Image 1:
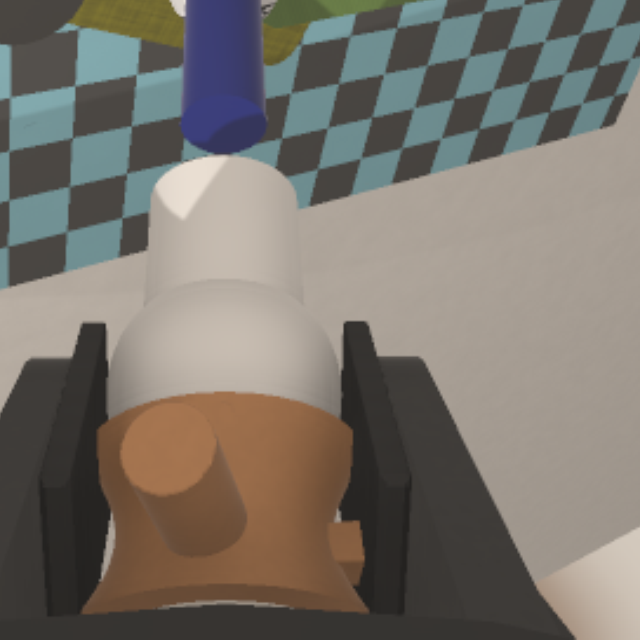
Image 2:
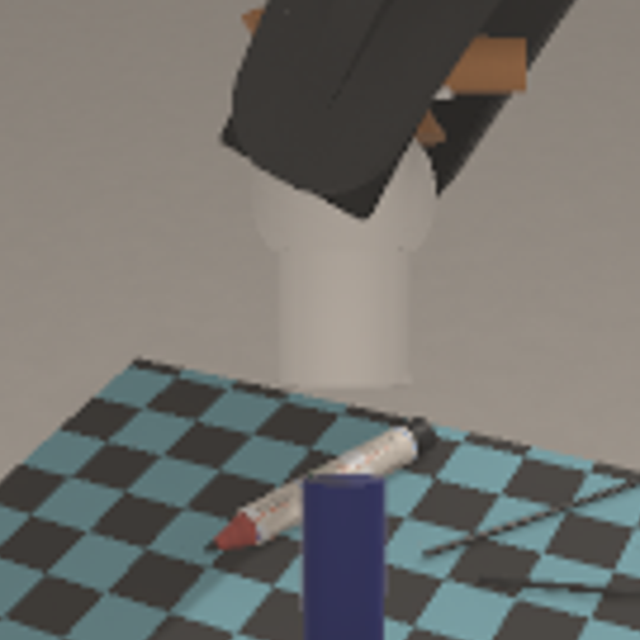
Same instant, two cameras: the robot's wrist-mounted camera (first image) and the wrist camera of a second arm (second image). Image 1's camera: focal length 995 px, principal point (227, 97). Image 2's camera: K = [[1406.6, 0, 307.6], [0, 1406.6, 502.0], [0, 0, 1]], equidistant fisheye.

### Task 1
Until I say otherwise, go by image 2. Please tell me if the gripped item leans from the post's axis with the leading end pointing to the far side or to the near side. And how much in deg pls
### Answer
0°

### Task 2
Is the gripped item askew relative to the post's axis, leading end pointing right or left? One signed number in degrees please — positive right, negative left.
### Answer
0
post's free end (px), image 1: (223, 125)
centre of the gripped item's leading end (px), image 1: (223, 201)
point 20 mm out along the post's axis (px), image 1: (224, 292)
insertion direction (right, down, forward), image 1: [0.00, -0.71, 0.71]
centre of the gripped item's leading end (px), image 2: (344, 384)
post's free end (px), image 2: (344, 479)
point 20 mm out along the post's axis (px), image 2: (344, 285)
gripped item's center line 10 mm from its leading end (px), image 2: (344, 287)
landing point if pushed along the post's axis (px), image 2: (344, 479)
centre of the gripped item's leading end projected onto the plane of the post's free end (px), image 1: (223, 125)
